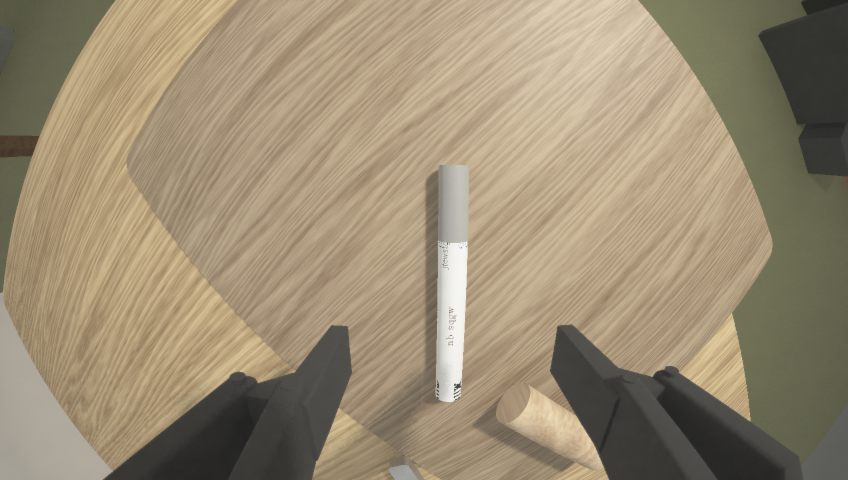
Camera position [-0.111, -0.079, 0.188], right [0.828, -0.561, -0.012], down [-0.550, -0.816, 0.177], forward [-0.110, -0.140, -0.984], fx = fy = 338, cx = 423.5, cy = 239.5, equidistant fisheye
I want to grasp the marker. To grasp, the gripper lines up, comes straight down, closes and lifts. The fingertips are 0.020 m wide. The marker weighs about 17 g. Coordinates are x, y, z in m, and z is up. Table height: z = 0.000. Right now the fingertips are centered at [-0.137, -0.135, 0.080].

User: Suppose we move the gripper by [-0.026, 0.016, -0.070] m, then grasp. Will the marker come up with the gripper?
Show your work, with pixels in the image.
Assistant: Open fingertips: [325, 291] and [459, 294]
Their height above the table: 0.010 m
Way in: a finger hits the marker at [459, 313].
Answer: No

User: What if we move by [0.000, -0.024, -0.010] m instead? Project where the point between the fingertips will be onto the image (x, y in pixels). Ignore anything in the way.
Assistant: [483, 381]

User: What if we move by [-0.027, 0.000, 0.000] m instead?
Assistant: [394, 386]

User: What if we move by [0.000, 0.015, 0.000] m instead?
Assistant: [430, 322]

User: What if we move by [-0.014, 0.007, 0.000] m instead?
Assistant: [410, 358]

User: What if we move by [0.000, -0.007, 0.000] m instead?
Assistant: [464, 367]

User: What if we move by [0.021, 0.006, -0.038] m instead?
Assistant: [480, 279]

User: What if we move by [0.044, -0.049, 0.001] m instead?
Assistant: [604, 377]
